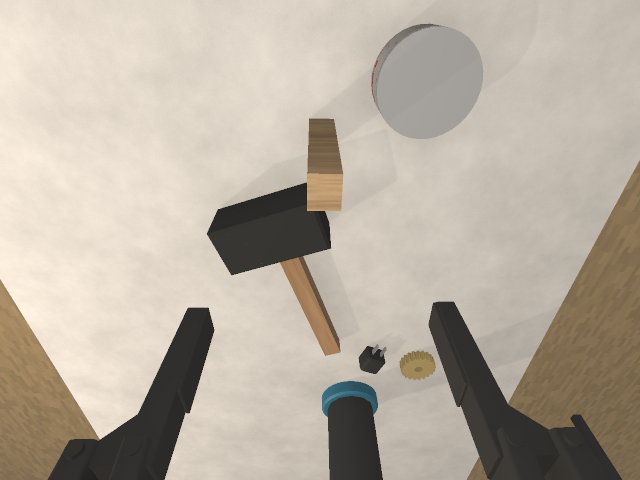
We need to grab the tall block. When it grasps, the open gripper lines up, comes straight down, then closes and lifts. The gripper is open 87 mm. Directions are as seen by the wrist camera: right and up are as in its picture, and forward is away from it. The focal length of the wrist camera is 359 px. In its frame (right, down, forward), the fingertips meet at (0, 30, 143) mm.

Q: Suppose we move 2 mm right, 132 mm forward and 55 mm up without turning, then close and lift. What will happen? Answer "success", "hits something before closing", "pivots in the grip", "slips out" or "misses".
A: misses

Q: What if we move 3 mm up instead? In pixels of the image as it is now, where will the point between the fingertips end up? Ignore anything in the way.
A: (320, 307)

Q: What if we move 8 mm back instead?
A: (321, 319)

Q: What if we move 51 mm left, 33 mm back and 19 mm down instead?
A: (154, 402)

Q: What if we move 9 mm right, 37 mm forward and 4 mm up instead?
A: (339, 292)

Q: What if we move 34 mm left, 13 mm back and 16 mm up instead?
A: (227, 278)

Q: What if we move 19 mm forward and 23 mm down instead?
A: (321, 359)

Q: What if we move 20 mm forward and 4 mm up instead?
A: (321, 297)

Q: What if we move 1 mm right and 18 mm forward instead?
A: (323, 307)
